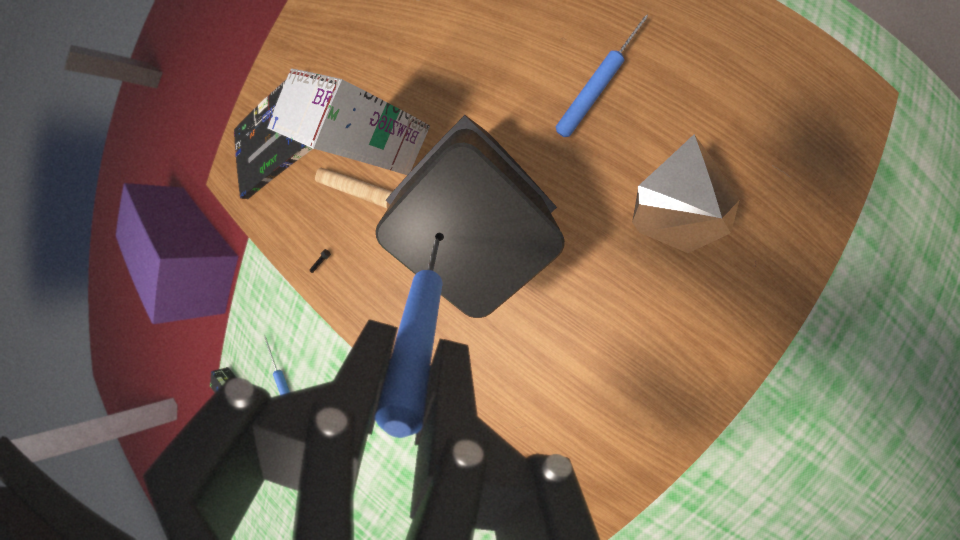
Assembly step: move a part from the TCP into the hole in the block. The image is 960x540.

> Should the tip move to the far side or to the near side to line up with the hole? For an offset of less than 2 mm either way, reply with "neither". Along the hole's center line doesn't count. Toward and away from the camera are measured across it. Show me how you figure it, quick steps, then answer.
Tip at (437, 238), hole at (439, 236)
Gap along the axis ≈ 3.6 mm
Pushed straight in, it lands at (438, 235)
Its miss has a component of 1.2 px to the near side
Scale that way ≈ 2.34 px/mm
Offset = 1.2 / 2.34 = 0.5 mm
Answer: neither
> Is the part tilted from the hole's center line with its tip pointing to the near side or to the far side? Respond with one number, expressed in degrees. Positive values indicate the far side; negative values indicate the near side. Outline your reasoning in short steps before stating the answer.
Tip at (437, 238)
50 mm back along its center line: (421, 311)
If it were straight, that would be at (421, 311)
The difference has a component of 0.0 px to the near side
At about 3.06 px/mm, that's 0.0 / 3.06 = 0.0 mm
Its back end leans asin(0.0 / 50) = 0° that way
Answer: 0
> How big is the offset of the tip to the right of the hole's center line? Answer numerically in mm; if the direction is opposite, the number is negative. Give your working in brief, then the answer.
Tip at (437, 238), hole at (439, 236)
Gap along the axis ≈ 3.6 mm
Pushed straight in, it lands at (438, 235)
Its miss has a component of 1.5 px left
Scale that way ≈ 2.54 px/mm
Offset = 1.5 / 2.54 = 0.6 mm
Answer: -0.6
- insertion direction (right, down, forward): [0.00, -0.48, 0.88]
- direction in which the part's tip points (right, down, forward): [0.00, -0.48, 0.88]
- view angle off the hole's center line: 23°
